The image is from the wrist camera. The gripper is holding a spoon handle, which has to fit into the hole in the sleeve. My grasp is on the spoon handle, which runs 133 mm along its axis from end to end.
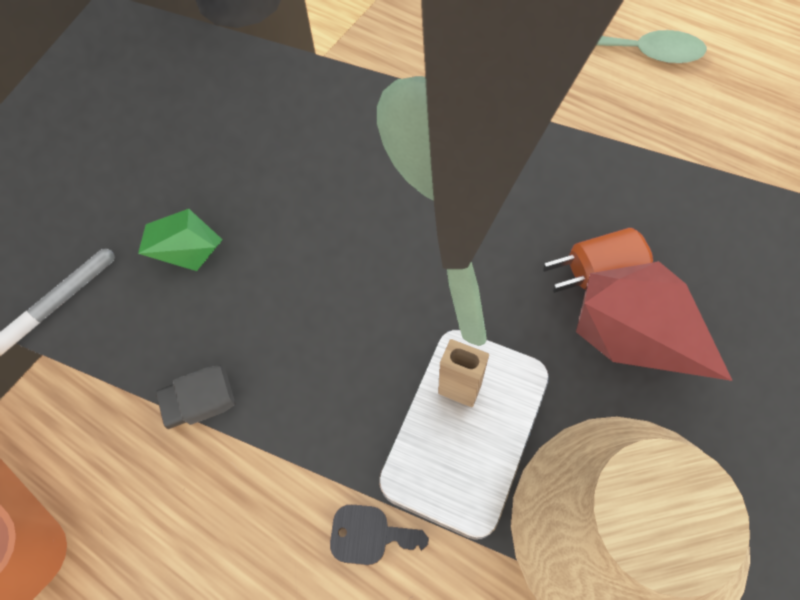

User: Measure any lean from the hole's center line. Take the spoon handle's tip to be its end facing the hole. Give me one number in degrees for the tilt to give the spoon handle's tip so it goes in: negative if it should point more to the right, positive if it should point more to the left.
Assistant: +8.4°

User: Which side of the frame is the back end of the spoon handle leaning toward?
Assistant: Left

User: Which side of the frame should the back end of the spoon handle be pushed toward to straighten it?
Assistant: Right

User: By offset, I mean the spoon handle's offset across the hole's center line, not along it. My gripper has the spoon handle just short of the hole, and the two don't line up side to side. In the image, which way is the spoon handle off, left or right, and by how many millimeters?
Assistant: Right, 2.8 mm

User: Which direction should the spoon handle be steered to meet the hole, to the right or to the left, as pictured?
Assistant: It should be steered to the left.

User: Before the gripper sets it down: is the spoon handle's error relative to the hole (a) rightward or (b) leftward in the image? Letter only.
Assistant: a

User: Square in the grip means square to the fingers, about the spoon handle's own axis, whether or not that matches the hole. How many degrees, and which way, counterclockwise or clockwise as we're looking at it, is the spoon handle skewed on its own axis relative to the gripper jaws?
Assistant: 25.3 degrees clockwise
